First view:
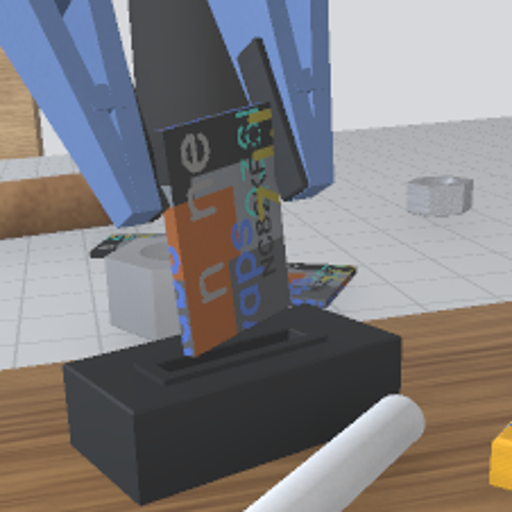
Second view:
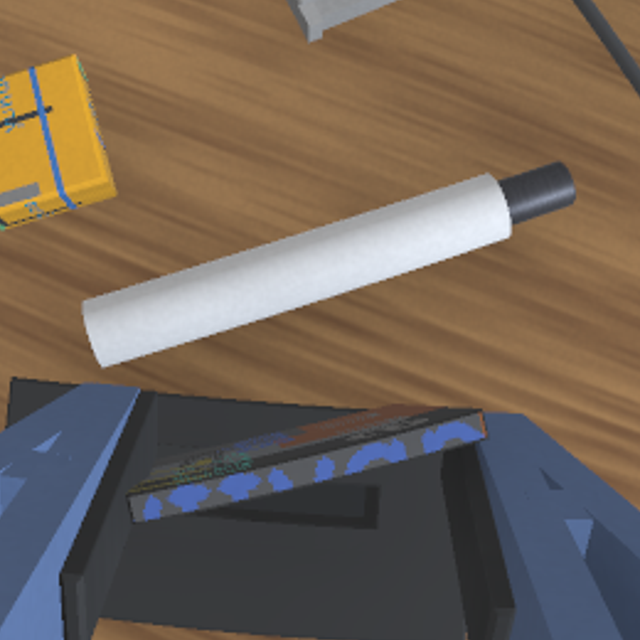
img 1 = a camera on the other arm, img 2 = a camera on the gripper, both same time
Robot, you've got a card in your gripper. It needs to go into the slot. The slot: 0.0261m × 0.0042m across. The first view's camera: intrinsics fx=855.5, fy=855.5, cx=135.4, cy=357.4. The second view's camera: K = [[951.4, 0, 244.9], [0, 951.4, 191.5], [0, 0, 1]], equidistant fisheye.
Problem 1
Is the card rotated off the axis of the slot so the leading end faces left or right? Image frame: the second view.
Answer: Left

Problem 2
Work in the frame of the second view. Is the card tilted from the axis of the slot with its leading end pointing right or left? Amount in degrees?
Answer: 4 degrees left

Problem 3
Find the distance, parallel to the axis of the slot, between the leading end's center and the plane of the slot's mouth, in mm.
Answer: 5.4 mm

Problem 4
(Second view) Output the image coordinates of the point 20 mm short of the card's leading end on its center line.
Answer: [295, 457]

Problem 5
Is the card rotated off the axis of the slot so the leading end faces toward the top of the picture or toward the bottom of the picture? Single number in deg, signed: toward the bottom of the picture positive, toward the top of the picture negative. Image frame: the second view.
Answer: -3

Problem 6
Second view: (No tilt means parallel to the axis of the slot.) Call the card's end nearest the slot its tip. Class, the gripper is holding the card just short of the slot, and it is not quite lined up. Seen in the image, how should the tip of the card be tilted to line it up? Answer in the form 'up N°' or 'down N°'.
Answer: down 3°

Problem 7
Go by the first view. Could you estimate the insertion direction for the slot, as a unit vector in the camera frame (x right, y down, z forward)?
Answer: [0.07, 0.93, 0.35]

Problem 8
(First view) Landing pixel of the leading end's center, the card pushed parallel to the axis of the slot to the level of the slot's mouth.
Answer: [241, 362]

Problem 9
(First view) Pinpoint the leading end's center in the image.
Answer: [240, 329]

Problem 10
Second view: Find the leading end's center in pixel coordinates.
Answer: [277, 442]

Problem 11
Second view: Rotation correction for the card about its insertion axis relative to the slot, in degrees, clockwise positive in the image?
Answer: +18

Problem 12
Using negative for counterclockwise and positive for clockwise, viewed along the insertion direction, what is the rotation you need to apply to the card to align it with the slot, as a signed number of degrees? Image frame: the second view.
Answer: +18°

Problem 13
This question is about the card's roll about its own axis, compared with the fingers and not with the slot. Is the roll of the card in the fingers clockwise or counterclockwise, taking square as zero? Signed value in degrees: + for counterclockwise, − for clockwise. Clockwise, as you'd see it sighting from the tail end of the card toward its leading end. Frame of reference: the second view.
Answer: 18

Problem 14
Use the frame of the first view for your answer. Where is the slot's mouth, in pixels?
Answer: [232, 348]

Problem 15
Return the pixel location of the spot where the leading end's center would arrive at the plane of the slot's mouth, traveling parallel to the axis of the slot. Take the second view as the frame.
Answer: [277, 442]

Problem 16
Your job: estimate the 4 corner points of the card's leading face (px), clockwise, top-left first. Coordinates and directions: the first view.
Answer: [184, 356], [280, 304], [291, 305], [195, 358]

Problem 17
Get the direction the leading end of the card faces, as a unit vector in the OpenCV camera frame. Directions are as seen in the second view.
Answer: [-0.03, 0.21, 0.98]

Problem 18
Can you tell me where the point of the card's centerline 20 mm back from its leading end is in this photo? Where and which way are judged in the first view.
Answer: [224, 200]

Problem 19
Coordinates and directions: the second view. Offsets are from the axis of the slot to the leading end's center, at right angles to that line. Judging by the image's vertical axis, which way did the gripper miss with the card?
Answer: Up

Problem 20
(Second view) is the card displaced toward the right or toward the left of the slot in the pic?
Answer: toward the right

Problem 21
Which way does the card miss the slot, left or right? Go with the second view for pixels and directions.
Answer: right

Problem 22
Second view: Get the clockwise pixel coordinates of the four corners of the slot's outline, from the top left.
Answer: [126, 465], [377, 486], [374, 526], [122, 505]

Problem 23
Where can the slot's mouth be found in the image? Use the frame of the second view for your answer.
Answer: [249, 498]

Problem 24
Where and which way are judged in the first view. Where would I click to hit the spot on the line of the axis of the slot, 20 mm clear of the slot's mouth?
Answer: [228, 227]
